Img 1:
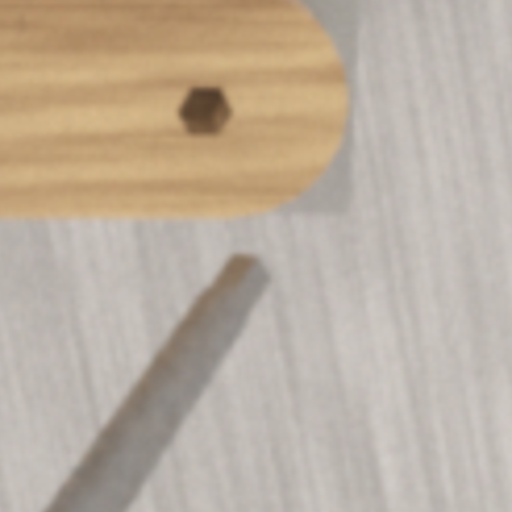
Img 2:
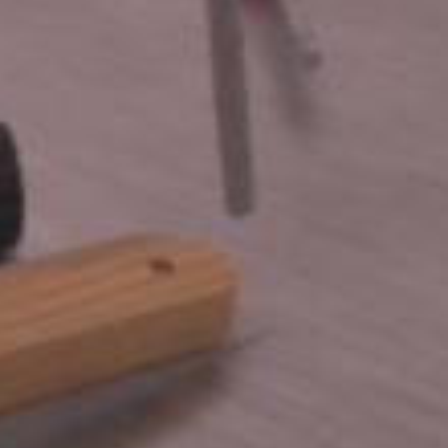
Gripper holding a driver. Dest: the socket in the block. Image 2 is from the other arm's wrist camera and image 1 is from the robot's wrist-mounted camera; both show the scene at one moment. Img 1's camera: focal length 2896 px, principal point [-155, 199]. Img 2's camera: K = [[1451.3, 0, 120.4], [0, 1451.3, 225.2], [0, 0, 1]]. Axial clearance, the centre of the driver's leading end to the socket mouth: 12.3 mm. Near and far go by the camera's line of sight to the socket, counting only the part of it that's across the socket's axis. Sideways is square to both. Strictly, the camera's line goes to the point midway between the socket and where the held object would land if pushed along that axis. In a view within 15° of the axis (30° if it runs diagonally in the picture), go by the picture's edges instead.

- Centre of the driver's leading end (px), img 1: [245, 276]
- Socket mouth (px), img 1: [205, 111]
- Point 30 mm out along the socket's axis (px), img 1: [255, 216]
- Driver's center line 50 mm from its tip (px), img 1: [98, 492]
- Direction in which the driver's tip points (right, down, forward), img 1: [0.31, -0.24, 0.92]
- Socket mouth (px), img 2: [163, 266]
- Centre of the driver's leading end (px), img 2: [240, 210]
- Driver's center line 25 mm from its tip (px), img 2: [226, 40]
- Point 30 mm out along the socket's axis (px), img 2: [197, 58]
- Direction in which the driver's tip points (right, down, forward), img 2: [0.12, 0.82, 0.57]
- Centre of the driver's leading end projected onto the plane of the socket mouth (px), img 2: [225, 294]
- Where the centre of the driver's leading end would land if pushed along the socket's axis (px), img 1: [225, 231]
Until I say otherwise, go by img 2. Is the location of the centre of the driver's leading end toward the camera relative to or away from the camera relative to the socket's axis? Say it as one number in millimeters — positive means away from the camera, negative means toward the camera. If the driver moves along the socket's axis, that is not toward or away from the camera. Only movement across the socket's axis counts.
-5.3
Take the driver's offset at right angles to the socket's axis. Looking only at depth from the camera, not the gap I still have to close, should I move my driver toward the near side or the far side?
Toward the far side.
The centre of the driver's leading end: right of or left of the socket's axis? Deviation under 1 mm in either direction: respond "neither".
Right
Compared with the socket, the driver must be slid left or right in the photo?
Left
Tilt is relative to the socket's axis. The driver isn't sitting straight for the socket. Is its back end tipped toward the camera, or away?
Toward
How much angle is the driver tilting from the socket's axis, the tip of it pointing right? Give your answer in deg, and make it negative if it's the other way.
+13
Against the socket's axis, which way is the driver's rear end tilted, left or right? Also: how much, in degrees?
Left, 13°
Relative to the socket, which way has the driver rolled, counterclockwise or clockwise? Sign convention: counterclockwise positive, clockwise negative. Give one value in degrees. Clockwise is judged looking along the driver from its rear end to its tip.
0
